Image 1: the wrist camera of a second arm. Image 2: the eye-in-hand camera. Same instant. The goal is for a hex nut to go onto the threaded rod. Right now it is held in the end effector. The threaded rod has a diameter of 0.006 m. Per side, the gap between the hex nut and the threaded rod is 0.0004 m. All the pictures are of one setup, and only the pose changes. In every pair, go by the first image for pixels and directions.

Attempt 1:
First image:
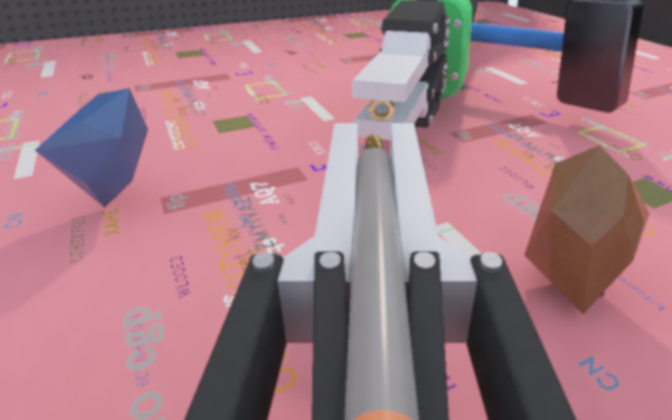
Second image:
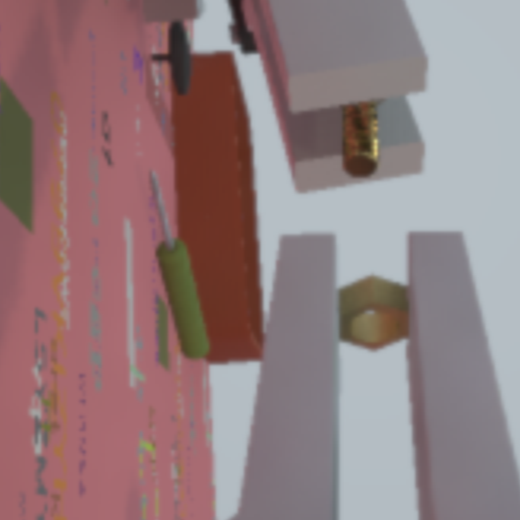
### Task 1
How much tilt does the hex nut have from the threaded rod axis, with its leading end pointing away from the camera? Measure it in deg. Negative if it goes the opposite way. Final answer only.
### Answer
2.0
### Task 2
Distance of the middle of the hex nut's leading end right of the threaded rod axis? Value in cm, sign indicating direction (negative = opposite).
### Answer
0.39
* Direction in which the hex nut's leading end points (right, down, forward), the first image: [0.00, 0.37, -0.93]
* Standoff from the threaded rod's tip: 3.01 cm

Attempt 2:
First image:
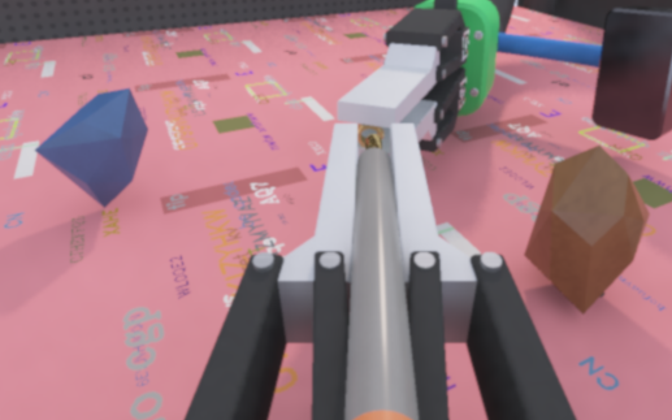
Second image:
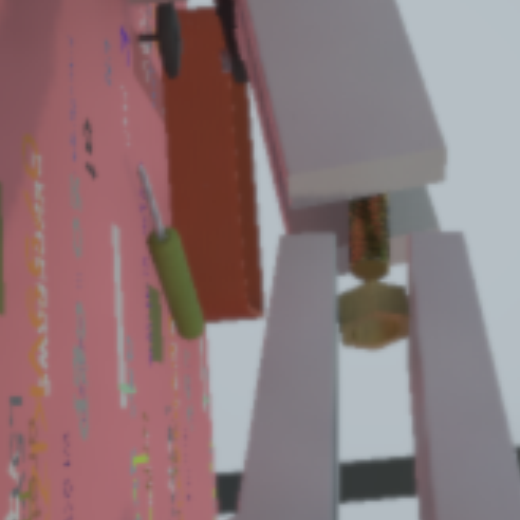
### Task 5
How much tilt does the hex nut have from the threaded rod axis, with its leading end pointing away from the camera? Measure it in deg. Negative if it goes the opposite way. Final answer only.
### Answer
8.0
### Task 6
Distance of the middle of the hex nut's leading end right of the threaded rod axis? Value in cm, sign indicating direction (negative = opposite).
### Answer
-0.15
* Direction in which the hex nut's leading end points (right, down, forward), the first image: [0.03, 0.46, -0.89]
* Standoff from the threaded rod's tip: 0.38 cm

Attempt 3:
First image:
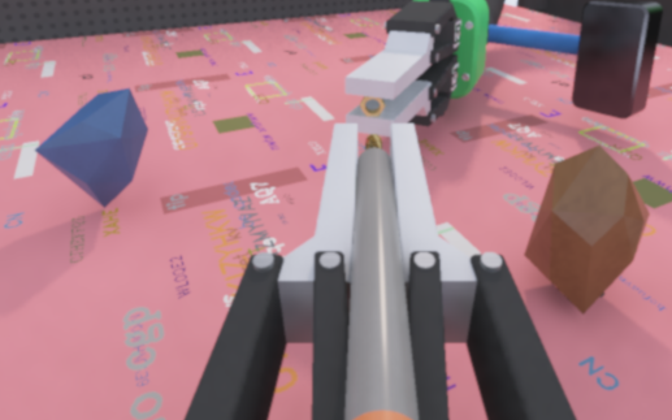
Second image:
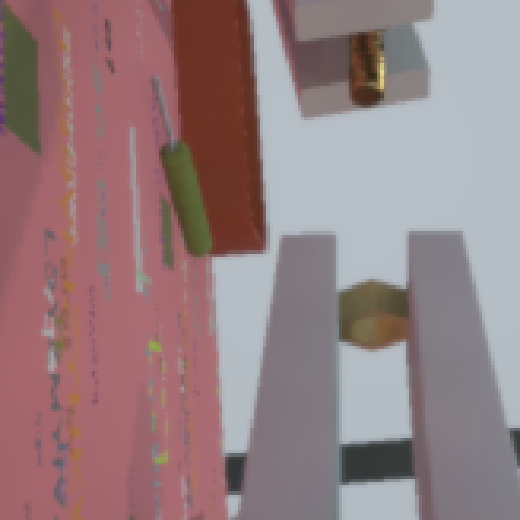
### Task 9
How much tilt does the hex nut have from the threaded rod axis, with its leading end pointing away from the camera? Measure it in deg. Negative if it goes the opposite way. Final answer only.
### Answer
0.0
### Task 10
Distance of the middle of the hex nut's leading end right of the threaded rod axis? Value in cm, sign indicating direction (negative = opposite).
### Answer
0.00
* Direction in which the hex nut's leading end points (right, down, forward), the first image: [0.00, 0.33, -0.94]
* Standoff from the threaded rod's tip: 3.86 cm

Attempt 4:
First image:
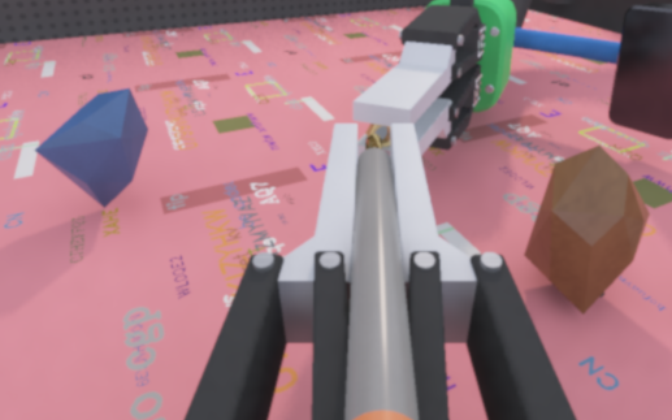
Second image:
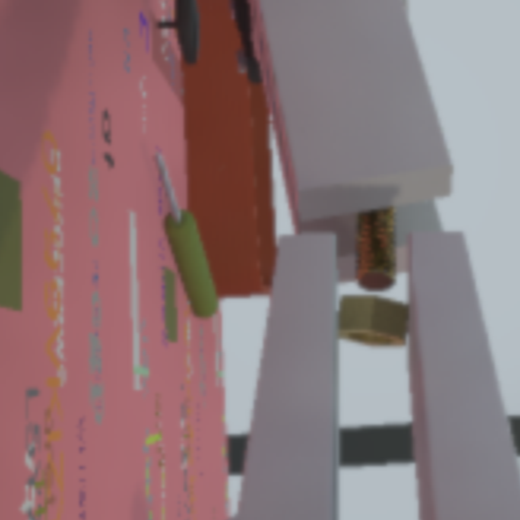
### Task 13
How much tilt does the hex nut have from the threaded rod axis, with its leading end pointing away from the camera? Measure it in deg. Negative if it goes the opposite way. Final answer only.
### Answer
-7.4
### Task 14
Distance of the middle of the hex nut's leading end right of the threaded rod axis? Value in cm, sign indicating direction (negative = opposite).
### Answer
0.38
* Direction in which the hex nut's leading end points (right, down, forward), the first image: [0.30, 0.18, -0.94]
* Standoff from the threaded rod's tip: 0.58 cm

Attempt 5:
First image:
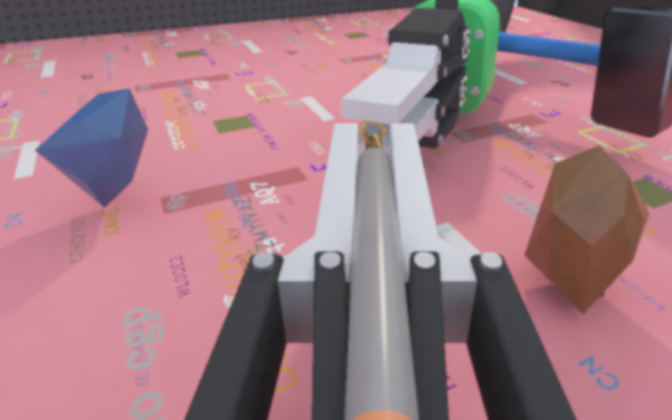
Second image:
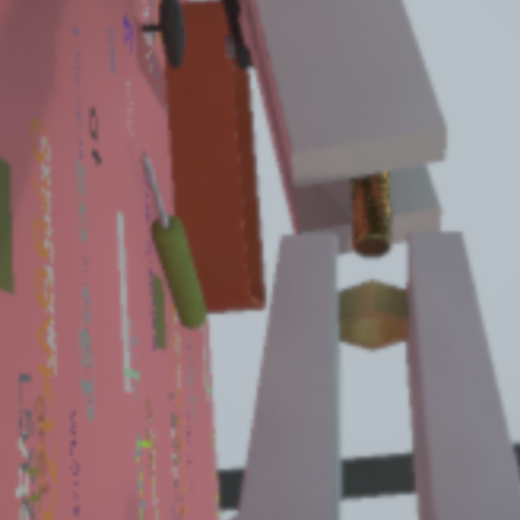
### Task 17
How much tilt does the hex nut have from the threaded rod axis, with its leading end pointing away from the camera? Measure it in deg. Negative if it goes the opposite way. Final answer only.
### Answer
0.0
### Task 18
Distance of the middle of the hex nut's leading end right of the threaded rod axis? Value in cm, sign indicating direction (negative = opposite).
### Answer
-0.03
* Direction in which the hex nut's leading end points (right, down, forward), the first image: [0.01, 0.33, -0.94]
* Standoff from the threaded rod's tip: 0.86 cm

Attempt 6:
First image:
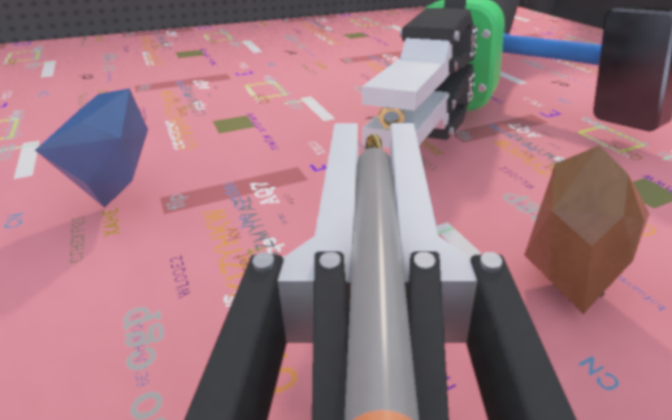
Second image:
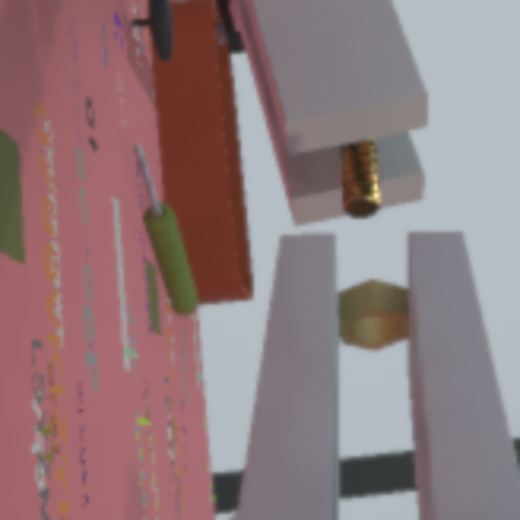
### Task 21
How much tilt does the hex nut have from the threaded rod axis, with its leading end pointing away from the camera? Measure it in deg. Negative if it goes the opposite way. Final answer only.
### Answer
1.9
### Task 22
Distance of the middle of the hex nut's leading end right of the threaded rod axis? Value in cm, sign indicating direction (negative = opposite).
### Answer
0.75
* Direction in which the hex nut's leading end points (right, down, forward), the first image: [0.00, 0.36, -0.93]
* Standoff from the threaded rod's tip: 2.18 cm
